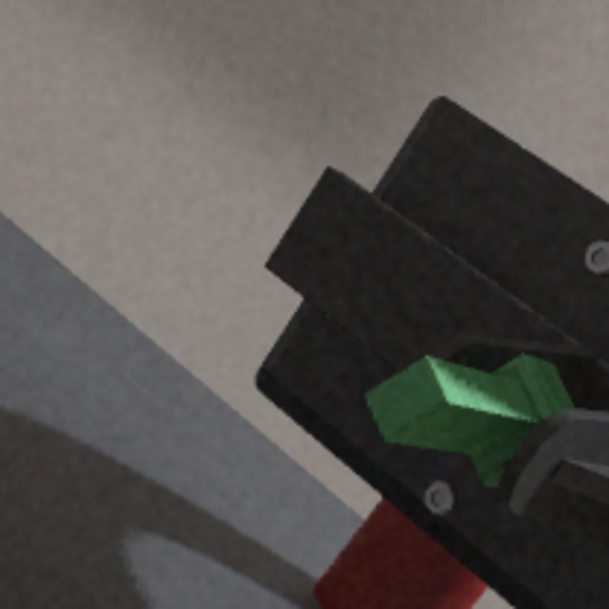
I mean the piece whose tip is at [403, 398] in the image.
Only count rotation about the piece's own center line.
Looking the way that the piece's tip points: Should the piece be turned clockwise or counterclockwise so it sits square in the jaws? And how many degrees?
clockwise, 26°

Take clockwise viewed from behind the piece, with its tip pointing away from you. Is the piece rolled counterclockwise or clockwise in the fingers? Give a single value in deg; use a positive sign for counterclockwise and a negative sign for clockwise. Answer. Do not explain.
26

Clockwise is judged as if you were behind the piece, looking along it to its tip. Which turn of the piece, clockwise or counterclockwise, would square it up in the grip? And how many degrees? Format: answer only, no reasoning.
clockwise, 26°
